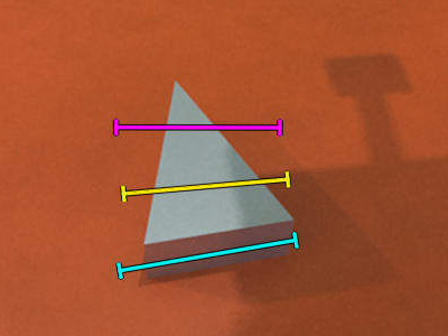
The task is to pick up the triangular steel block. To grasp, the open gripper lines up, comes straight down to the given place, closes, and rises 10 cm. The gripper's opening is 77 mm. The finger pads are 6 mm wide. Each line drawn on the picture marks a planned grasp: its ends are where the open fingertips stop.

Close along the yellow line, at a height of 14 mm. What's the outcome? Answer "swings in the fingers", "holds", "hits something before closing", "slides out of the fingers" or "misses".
holds
